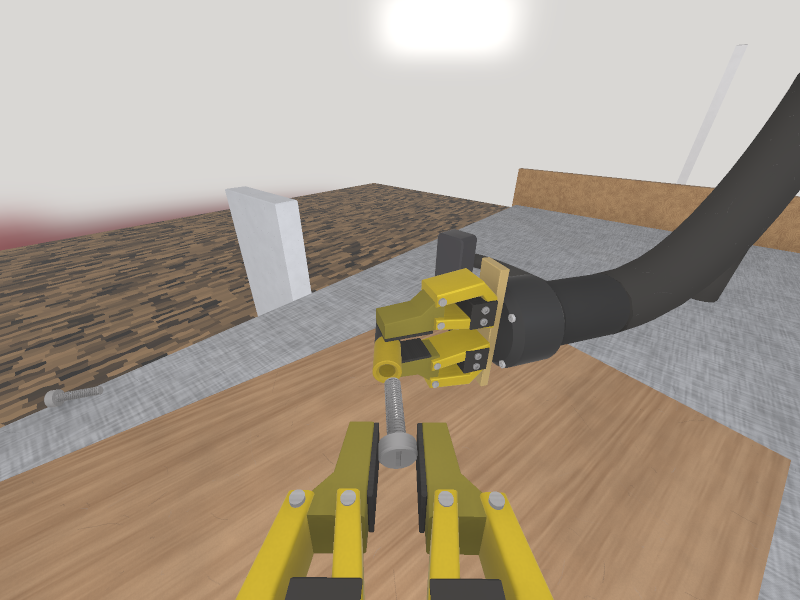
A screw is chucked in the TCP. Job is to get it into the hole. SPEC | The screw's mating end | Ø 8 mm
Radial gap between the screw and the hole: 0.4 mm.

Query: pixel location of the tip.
(392, 382)
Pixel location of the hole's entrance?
(387, 372)
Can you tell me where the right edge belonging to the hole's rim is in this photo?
(395, 372)
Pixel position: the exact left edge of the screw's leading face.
(384, 383)
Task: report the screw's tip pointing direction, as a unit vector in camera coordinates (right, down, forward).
[-0.09, -0.55, 0.83]
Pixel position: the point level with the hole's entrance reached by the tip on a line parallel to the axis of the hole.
(392, 365)
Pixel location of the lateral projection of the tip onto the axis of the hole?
(387, 390)
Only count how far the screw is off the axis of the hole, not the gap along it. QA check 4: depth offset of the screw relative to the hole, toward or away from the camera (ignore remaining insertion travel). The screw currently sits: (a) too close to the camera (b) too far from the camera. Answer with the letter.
a
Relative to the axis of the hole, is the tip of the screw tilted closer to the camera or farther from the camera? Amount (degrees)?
Closer, 5 deg
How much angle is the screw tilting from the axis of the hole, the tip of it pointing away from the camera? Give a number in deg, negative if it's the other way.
-5
